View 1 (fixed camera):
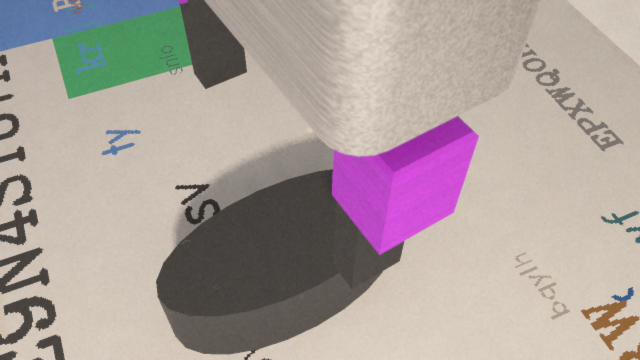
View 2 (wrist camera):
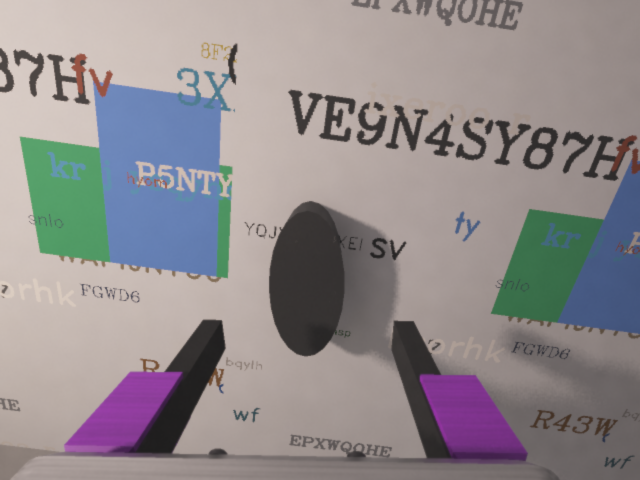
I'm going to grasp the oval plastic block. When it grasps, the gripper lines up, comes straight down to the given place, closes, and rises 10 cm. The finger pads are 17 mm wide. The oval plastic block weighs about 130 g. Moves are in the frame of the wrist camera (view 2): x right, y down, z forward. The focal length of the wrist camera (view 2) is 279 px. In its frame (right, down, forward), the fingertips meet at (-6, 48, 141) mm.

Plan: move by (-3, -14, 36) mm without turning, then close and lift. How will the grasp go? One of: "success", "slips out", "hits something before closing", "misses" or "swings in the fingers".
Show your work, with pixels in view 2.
Open fingertips: (238, 292) and (372, 293)
Their height above the table: 38 mm
Way in: clear.
Between the pads: nothing. They close 3 mm short of it.
Answer: misses

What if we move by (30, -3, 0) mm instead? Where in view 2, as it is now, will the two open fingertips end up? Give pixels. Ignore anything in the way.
(283, 327) and (452, 328)

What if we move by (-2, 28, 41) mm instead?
(242, 354) and (372, 355)
